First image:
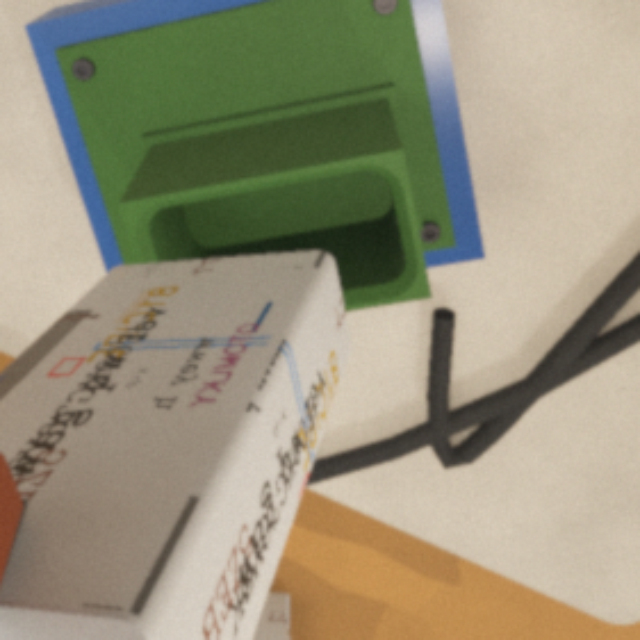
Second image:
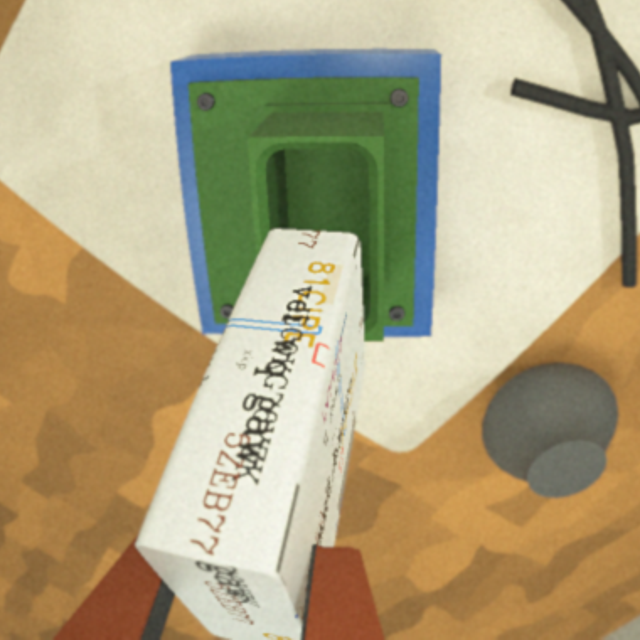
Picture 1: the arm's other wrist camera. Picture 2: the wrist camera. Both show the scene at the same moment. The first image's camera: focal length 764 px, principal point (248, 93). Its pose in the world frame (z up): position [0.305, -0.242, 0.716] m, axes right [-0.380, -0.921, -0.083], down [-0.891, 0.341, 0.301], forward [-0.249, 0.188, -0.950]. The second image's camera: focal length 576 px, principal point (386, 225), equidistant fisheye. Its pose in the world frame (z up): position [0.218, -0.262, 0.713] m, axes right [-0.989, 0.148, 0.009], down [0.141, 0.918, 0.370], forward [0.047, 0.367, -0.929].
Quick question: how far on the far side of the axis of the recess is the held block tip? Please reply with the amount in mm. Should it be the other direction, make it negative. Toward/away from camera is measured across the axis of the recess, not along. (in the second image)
7.8

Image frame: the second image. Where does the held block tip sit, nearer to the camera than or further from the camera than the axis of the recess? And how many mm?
Further, 7.8 mm

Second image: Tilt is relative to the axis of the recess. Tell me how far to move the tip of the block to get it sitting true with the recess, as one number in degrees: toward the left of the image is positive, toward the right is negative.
3°

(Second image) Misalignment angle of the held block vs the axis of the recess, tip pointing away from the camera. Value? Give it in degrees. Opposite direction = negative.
-13

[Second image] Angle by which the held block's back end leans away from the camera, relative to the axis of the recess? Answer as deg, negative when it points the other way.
13

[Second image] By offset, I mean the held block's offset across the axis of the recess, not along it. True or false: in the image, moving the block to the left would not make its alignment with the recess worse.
True

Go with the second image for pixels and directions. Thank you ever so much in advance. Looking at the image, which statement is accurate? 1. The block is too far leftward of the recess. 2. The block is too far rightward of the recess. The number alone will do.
2
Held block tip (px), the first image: (226, 309)
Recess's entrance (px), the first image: (275, 250)
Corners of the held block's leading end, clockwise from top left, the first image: (107, 265), (332, 248), (355, 356), (133, 361)
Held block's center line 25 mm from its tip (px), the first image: (166, 395)
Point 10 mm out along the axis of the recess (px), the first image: (273, 279)
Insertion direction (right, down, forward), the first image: [0.08, -0.30, 0.95]
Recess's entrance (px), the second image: (319, 246)
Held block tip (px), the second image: (320, 308)
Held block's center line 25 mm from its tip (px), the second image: (295, 395)
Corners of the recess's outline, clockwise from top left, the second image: (262, 151), (368, 150), (370, 330), (277, 329)
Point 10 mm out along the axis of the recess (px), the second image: (314, 264)
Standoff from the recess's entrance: 14.8 mm
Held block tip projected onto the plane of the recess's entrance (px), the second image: (326, 278)
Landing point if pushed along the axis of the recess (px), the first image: (234, 264)
